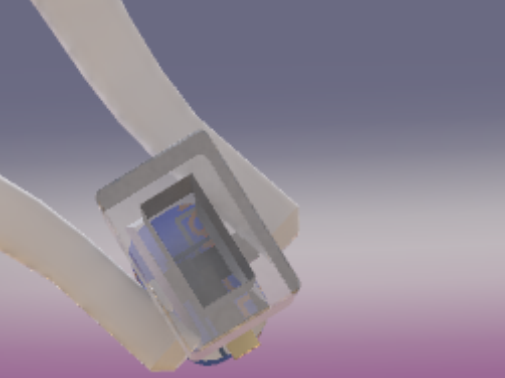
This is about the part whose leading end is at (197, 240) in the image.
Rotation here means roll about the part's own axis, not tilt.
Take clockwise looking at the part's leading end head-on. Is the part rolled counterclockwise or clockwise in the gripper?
clockwise
